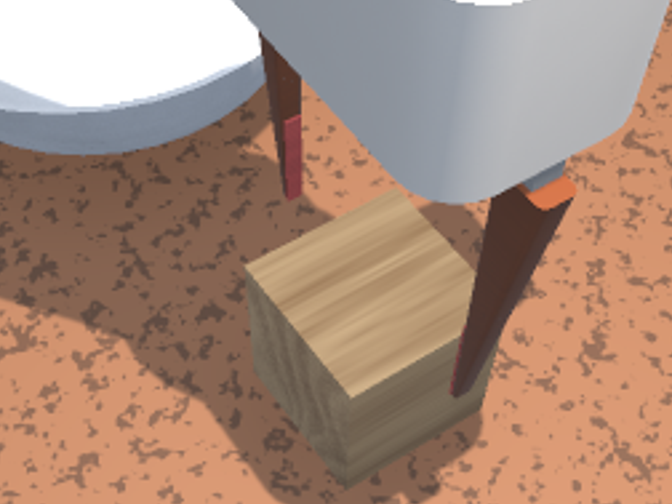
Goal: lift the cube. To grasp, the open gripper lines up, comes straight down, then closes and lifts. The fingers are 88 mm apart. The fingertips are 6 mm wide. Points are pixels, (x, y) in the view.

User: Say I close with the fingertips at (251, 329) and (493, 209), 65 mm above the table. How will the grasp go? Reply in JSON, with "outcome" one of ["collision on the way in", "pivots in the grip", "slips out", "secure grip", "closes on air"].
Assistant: {"outcome": "closes on air"}
